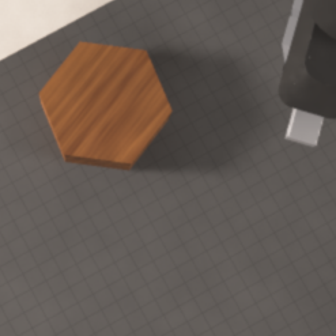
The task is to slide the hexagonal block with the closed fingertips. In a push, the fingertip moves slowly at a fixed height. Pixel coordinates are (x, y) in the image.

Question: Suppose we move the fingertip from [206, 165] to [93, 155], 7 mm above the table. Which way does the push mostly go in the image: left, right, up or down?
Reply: left

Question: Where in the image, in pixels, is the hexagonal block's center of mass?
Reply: [104, 107]

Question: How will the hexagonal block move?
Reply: It slides, and turns clockwise by about 35° (seen from above).
